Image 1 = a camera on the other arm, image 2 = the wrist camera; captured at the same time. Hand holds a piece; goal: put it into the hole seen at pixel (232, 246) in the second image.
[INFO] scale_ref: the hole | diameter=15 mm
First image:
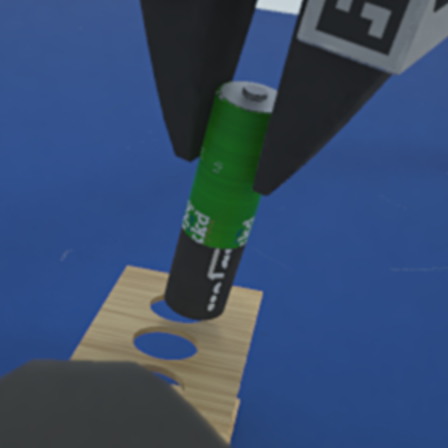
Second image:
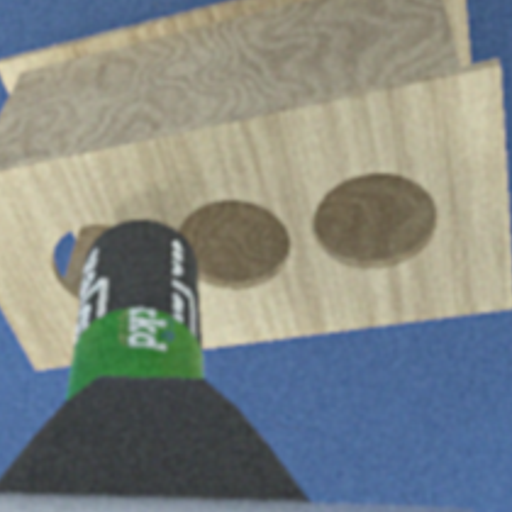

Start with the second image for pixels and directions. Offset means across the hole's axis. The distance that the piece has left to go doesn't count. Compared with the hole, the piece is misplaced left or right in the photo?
Left
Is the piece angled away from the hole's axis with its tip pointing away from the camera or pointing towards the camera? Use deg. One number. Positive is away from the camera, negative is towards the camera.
9
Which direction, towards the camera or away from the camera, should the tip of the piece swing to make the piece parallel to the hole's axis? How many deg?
9 degrees towards
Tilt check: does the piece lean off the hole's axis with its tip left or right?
Left
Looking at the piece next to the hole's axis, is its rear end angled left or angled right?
Right
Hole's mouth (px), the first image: [165, 342]
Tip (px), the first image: [193, 302]
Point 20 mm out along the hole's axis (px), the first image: [177, 260]
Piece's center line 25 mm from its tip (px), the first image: [221, 208]
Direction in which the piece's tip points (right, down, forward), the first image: [-0.13, 0.74, 0.66]
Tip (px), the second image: [141, 267]
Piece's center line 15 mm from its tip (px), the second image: [138, 336]
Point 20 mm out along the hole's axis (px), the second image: [222, 356]
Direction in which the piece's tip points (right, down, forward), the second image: [0.03, -0.57, 0.82]
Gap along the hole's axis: 6 mm
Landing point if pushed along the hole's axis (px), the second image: [147, 238]
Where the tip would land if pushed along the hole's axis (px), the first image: [190, 324]
